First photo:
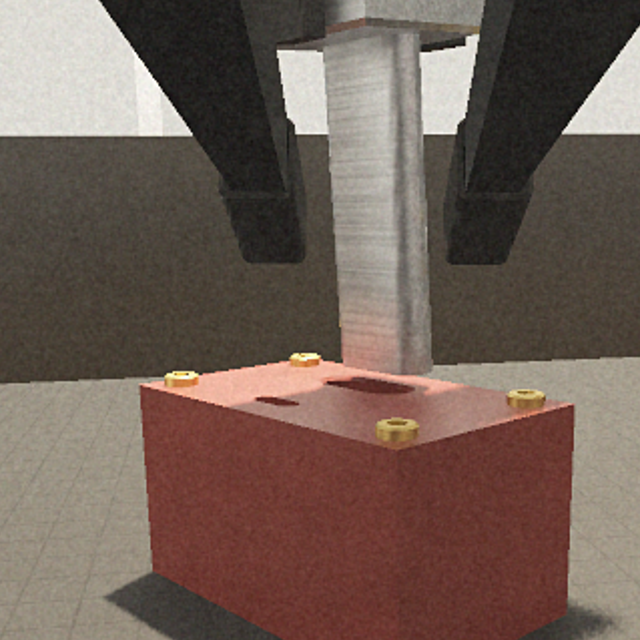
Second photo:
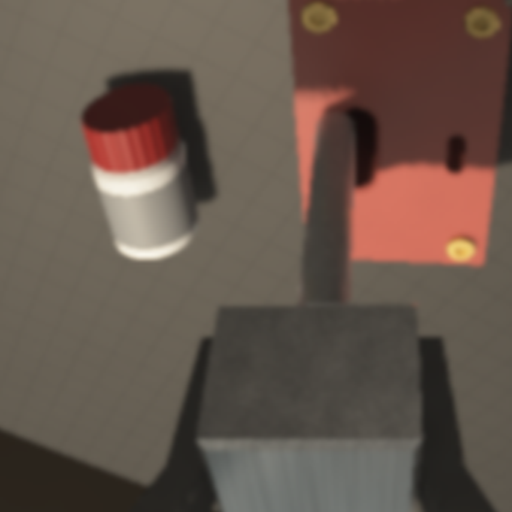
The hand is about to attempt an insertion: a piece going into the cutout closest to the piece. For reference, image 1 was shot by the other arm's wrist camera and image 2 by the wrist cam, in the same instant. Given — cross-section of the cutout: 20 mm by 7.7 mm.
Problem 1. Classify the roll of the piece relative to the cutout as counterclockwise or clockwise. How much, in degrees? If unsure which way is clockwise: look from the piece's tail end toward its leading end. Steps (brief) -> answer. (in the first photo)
Across its leading end, its midline runs from (371, 371) to (401, 363)
Matched to the cutout, that would run from (371, 371) to (401, 363)
So it's rolled about 0°
Answer: 0 deg

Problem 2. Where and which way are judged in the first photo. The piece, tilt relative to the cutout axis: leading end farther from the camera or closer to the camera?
farther
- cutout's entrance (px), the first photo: (365, 384)
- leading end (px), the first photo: (386, 367)
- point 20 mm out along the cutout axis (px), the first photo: (363, 270)
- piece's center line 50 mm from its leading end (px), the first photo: (371, 69)
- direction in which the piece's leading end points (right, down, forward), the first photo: [0.06, 0.96, 0.27]
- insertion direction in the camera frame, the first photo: [0.01, 0.97, 0.24]
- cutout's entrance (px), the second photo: (357, 150)
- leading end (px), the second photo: (335, 152)
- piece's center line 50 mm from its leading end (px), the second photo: (323, 342)
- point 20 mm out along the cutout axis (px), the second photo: (348, 213)
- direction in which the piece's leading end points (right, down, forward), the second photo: [0.00, -0.80, 0.60]
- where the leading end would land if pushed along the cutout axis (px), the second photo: (336, 145)
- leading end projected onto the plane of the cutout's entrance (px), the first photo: (386, 382)
